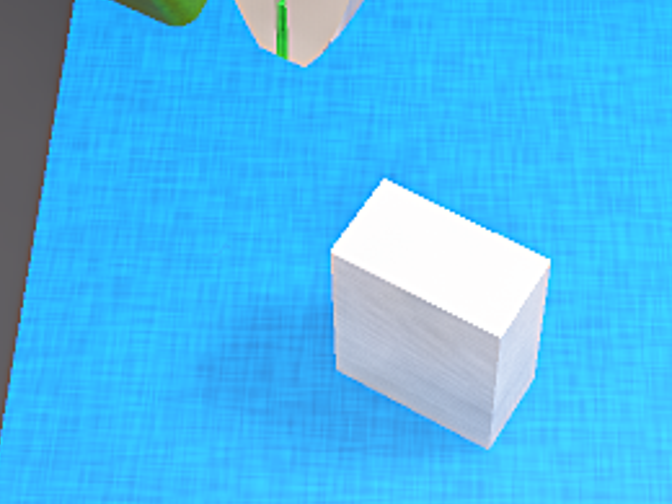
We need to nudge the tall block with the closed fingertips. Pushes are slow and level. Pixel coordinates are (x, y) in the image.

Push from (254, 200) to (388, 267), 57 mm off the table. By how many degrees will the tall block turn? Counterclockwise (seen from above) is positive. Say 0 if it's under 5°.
0
